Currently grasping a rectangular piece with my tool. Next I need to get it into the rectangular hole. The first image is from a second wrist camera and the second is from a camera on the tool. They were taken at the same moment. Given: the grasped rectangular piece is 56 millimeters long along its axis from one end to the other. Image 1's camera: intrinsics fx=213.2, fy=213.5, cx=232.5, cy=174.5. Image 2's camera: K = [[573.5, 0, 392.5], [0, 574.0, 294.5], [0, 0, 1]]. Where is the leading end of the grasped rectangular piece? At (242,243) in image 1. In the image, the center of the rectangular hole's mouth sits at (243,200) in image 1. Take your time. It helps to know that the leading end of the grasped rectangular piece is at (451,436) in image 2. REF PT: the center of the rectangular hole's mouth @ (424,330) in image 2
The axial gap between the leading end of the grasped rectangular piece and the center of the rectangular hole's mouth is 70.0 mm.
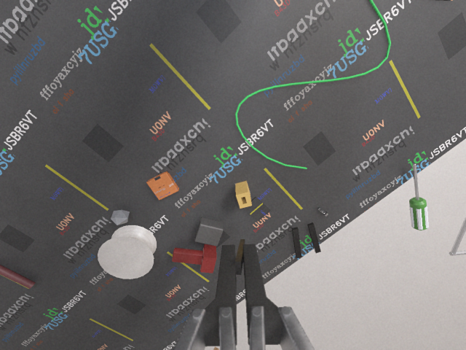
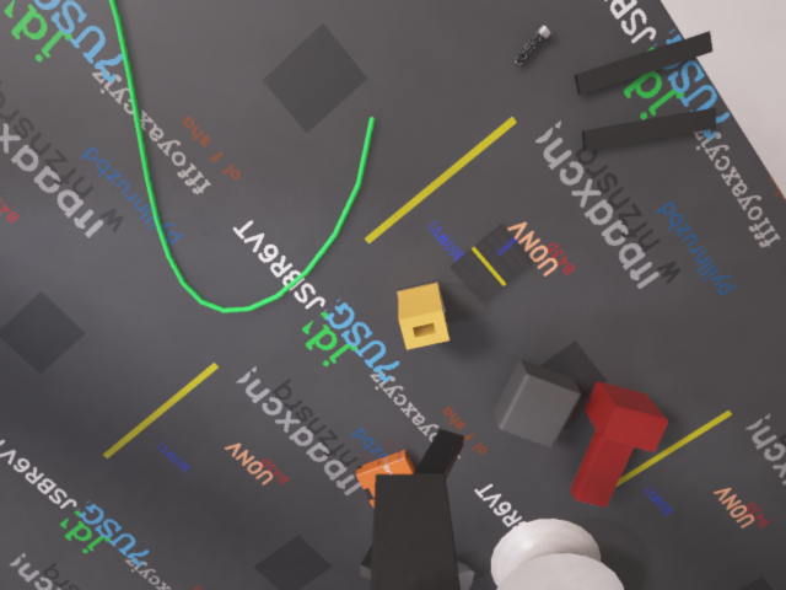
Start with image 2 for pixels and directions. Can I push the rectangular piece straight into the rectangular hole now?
Not yet. Swing the rectangular piece's rear end 26° right, pivoting on its tip. Twist it 14° counterclockwise, as seen from its rear end. Move the rectangular piece 0.0049 m left and 0.0052 m toward the camera. Then push it straight in.
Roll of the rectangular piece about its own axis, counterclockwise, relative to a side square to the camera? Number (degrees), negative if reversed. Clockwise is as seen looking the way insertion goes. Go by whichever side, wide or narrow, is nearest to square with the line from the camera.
+20
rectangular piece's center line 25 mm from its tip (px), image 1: (241,252)
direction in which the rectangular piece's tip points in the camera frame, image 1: [0.10, 0.04, 0.99]
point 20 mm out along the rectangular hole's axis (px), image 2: (426,352)
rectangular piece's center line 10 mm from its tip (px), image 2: (440,456)
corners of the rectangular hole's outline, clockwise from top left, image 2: (412,327), (433,322), (436,333), (415,337)
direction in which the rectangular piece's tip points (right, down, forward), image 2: [0.42, -0.43, 0.80]
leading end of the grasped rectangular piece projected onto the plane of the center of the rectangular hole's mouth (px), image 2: (436,339)
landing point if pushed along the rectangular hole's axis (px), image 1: (240,204)
